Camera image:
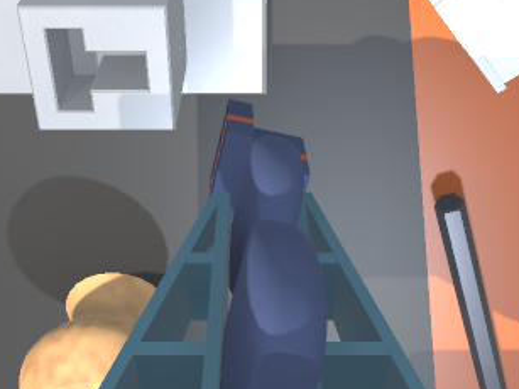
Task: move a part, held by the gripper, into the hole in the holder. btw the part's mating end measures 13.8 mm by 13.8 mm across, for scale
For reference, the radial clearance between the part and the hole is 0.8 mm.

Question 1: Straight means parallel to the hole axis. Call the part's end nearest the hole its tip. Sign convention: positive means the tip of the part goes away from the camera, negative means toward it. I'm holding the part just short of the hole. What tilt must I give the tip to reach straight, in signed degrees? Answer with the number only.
-13

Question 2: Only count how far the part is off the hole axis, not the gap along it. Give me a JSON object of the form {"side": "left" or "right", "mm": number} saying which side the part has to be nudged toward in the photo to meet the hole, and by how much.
{"side": "left", "mm": 28.1}

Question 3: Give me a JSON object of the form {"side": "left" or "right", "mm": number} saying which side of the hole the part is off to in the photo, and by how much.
{"side": "right", "mm": 28.1}

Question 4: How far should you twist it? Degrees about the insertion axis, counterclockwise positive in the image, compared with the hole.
+14

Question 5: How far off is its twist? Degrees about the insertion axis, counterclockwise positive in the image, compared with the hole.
-14

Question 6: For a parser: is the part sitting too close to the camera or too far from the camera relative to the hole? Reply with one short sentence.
It is too far from the camera.

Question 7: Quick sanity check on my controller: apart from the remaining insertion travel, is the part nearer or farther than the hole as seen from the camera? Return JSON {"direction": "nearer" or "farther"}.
{"direction": "farther"}

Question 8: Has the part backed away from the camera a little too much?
Yes
